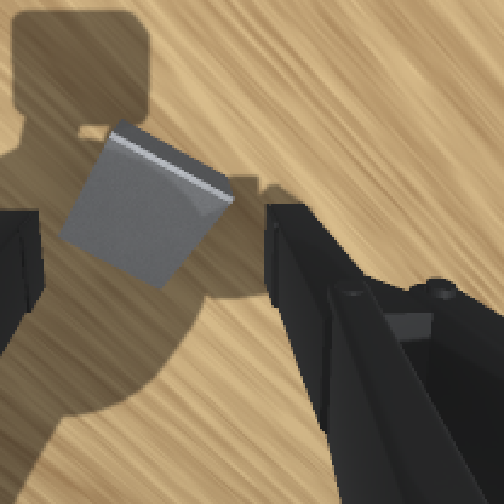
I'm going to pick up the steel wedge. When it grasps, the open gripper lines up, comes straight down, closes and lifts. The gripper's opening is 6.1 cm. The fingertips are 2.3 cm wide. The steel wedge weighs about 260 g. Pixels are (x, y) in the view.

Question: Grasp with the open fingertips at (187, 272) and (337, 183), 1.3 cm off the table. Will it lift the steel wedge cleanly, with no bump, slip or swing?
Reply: No
